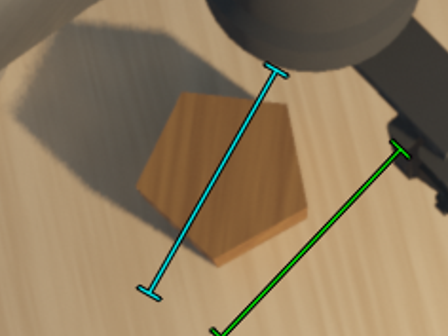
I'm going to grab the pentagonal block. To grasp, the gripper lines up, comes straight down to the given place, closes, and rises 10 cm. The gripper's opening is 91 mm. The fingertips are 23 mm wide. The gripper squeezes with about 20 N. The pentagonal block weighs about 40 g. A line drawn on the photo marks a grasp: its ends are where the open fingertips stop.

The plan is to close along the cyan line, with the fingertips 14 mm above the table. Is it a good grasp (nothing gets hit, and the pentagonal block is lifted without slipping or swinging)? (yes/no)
yes
